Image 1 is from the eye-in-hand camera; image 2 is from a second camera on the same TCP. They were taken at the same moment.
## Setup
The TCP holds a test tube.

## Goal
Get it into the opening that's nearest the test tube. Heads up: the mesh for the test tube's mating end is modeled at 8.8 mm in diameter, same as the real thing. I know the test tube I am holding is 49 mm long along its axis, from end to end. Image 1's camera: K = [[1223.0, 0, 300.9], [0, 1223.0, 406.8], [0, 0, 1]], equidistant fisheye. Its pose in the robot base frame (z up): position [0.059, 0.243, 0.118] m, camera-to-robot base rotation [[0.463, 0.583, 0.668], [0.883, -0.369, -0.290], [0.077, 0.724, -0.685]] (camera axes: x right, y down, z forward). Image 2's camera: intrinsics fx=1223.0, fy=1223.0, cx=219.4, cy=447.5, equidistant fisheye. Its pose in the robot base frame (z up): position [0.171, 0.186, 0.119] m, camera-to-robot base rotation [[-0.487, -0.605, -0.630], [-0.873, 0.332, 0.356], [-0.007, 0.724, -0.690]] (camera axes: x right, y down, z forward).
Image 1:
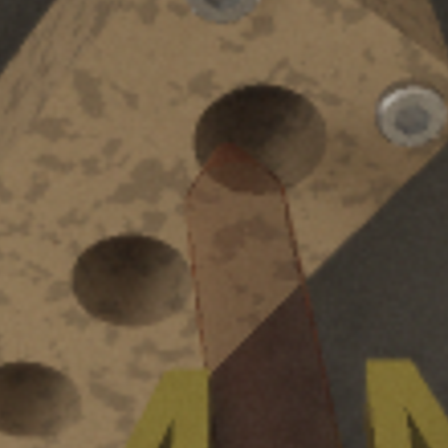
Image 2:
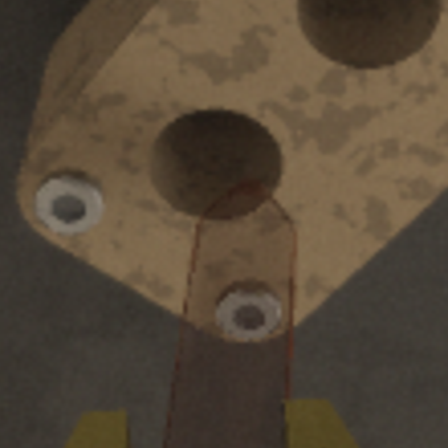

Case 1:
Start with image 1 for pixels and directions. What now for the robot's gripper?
Tilt the test tube's back end 4° left, pivoting on its leading end. Move the test tube 3.1 mm right. Then guide it straight in.

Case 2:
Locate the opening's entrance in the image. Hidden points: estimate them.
[260, 141]

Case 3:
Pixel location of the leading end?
[226, 151]

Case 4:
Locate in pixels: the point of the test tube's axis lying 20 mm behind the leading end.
[251, 296]

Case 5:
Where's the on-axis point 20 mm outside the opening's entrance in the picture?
[273, 280]

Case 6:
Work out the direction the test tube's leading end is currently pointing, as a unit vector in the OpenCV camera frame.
[-0.14, -0.72, 0.68]

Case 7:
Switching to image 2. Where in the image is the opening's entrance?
[215, 166]

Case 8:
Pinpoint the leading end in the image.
[250, 186]

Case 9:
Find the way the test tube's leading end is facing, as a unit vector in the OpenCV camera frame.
[0.07, -0.72, 0.69]

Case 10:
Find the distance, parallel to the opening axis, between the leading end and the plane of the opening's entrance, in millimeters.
2.4 mm

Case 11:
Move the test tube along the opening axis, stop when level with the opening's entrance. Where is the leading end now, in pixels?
[250, 171]

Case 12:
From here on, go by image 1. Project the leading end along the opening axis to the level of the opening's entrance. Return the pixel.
[226, 137]

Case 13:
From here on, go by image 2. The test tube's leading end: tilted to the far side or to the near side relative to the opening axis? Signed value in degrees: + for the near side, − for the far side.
0
